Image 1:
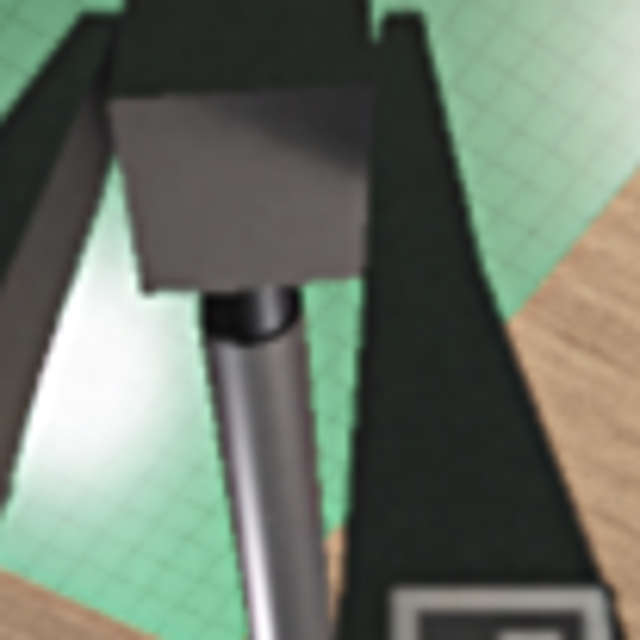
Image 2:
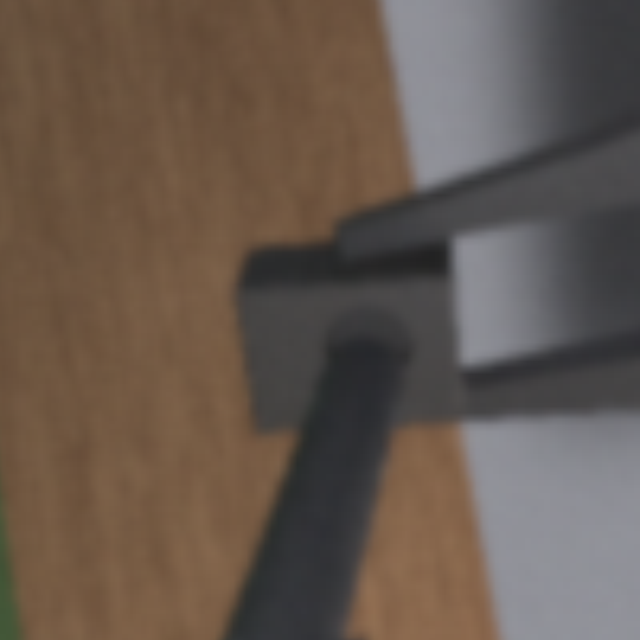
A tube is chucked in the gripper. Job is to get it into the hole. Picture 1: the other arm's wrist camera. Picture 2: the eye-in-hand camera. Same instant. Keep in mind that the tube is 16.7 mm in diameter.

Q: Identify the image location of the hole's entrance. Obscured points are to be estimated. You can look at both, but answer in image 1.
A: [248, 200]
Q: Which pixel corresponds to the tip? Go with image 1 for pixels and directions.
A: [249, 303]
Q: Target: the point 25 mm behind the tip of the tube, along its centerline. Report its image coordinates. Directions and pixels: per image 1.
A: [263, 406]
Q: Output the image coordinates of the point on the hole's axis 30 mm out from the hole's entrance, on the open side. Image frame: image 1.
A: [261, 349]
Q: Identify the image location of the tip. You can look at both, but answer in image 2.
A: [364, 376]
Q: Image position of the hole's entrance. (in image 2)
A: [368, 347]
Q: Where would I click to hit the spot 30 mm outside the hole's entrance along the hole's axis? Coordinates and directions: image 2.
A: [362, 401]
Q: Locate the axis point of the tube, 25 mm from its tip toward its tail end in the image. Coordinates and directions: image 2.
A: [348, 428]
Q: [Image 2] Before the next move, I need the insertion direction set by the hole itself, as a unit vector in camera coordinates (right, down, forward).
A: [-0.01, -0.52, 0.85]
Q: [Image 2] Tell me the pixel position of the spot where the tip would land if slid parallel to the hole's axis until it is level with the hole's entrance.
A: [368, 342]
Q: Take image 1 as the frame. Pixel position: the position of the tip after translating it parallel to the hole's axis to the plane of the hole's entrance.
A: [240, 202]
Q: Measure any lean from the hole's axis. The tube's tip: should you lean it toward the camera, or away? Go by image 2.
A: away
